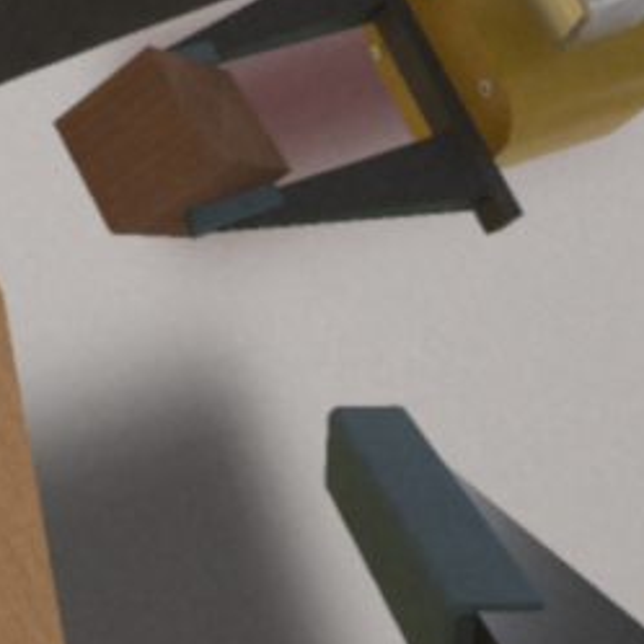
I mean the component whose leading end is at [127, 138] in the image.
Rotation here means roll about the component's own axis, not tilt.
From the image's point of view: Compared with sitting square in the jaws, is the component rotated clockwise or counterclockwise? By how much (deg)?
counterclockwise, 7°
